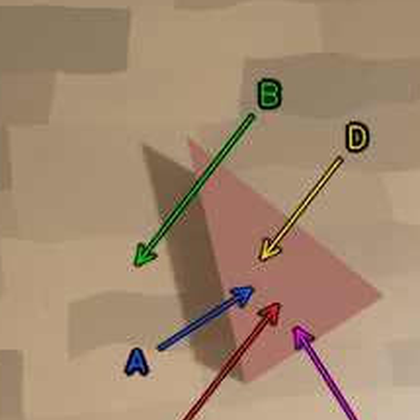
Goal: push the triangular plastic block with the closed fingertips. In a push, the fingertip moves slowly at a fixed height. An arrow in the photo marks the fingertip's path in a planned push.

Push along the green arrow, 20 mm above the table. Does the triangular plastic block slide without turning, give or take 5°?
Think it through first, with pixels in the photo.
The push goes from [252, 116] to [138, 263].
In the photo, it goes mostly down.
The center of mass is at [270, 281].
The push's line passes left of the center of mass.
Pushing down, left of the center of mass, turns it counterclockwise.
Answer: No.
